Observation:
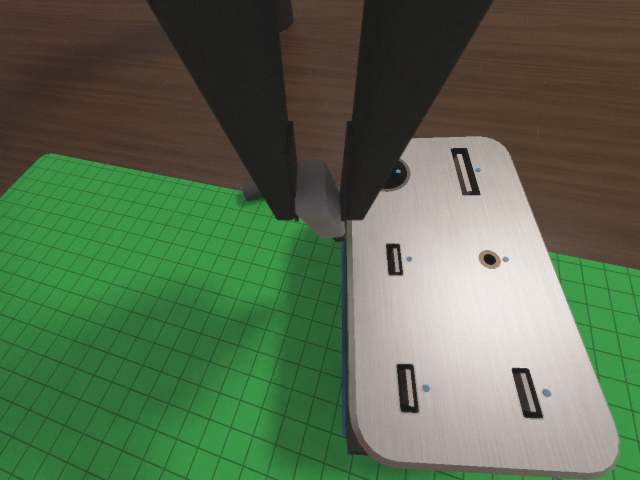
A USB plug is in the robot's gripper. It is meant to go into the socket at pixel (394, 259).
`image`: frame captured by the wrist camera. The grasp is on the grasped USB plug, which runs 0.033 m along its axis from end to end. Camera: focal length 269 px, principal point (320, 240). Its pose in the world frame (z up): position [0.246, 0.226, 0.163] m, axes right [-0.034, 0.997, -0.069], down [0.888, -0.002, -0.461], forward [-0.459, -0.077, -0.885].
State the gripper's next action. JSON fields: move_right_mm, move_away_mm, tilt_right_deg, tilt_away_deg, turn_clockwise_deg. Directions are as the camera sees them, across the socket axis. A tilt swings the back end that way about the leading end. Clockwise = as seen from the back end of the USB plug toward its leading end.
{"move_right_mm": 22.0, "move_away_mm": -8.5, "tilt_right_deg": 12, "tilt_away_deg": 12, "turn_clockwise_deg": 2}

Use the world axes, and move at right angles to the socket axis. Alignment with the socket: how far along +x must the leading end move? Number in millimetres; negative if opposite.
12.8

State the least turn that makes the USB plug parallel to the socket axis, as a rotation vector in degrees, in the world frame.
[-14, -9, 0]

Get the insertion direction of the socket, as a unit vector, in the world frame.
[0.00, 0.00, -1.00]

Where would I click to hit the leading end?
(340, 227)

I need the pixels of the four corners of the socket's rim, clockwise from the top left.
(385, 243), (399, 243), (403, 275), (388, 275)

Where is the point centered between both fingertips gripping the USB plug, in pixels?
(320, 207)

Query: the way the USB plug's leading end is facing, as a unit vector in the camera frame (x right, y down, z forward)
[0.32, 0.30, 0.90]

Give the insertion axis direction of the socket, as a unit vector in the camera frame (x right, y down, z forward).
[0.07, 0.46, 0.88]

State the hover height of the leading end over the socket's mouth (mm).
1.5

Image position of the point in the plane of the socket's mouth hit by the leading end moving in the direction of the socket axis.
(340, 229)
